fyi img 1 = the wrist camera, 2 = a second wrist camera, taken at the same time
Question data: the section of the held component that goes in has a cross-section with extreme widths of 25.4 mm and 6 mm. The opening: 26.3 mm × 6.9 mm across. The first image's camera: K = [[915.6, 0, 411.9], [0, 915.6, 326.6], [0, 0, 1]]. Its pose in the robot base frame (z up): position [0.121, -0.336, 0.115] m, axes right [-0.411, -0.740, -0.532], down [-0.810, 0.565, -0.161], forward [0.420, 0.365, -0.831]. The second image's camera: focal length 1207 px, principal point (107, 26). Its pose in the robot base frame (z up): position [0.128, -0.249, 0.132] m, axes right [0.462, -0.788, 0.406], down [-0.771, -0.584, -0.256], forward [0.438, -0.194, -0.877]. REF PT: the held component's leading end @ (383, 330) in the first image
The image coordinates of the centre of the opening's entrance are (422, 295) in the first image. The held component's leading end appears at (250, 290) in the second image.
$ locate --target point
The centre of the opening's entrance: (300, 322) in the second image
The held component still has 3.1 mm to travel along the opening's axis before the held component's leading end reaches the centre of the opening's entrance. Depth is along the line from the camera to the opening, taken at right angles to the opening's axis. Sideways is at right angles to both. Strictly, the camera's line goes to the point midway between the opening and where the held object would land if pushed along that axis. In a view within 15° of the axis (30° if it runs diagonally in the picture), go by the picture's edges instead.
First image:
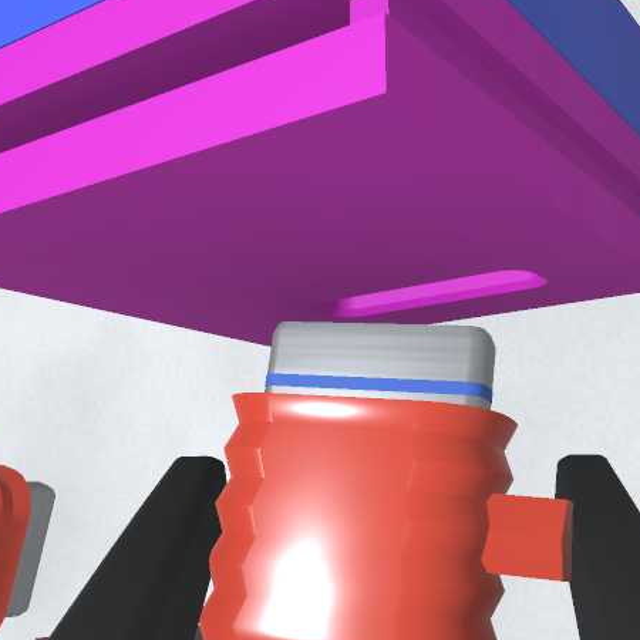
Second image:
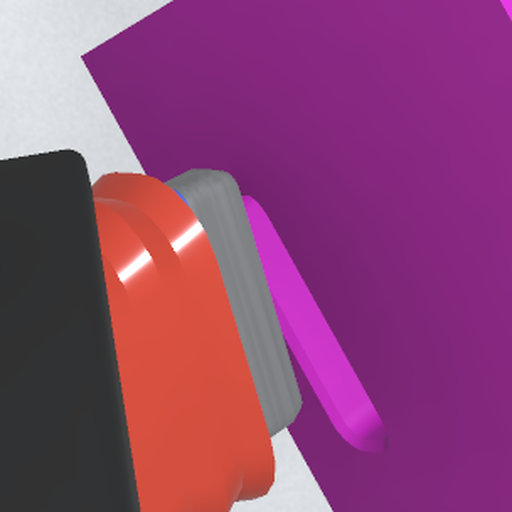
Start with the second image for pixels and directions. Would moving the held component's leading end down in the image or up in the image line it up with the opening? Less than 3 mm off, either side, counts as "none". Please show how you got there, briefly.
Leading end at (250, 290), opening at (300, 322)
Gap along the axis ≈ 3.1 mm
Pushed straight in, it lands at (273, 273)
Its miss has a component of 55.1 px up in the image
Scale that way ≈ 10.89 px/mm
Offset = 55.1 / 10.89 = 5.1 mm
Final answer: down
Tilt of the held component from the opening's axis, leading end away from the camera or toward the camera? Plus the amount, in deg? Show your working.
If it were straight, the held component would be seen about 62° from end-on
It's seen about 56° from end-on
Its back end leans 62 - 56 = 6° toward the camera, so its leading end points away from the camera
Final answer: 6° away
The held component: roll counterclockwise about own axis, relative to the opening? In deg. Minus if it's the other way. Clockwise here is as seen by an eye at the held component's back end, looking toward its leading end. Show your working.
Across its leading end, its midline runs from (214, 170) to (285, 407)
Matched to the opening, that would run from (195, 172) to (305, 410)
So it's rolled about 14° clockwise
Final answer: -14
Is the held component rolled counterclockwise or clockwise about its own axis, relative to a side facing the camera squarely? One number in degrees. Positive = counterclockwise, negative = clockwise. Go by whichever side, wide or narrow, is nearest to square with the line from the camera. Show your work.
Across its leading end, its midline runs from (214, 170) to (285, 407)
Square to the camera, that would run from (183, 180) to (320, 407)
So it's rolled about 25° clockwise
Final answer: -25
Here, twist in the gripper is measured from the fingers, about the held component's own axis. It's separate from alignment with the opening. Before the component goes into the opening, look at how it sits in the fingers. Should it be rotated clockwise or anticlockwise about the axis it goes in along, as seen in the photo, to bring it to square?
It should be rotated clockwise.
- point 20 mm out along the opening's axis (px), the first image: (427, 481)
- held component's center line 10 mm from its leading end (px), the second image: (170, 338)
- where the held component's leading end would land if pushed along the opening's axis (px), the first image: (382, 302)
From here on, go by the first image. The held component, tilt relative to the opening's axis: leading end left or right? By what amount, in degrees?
7° right
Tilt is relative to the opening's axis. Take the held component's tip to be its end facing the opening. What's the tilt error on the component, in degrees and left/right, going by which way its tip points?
7° right
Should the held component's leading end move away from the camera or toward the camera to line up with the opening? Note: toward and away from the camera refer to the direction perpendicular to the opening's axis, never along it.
toward
